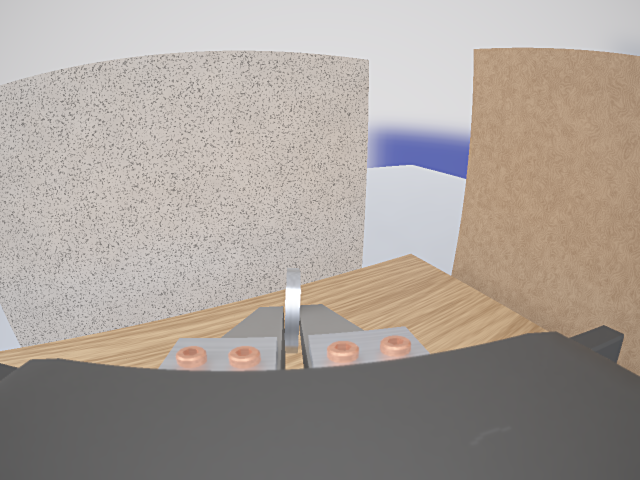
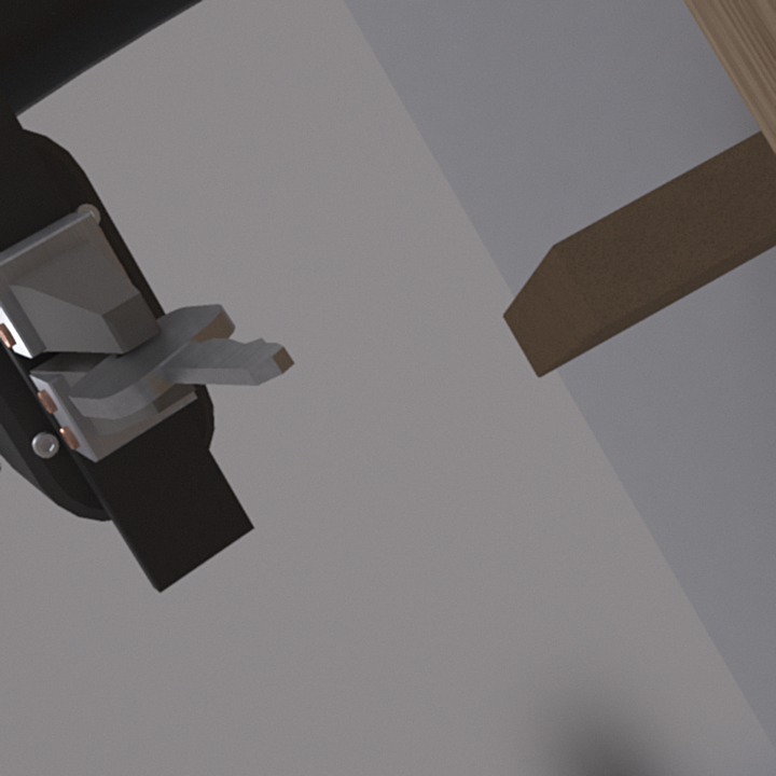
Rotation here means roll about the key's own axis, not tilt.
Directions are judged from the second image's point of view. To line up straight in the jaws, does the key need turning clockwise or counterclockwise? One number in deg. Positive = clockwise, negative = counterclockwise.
5
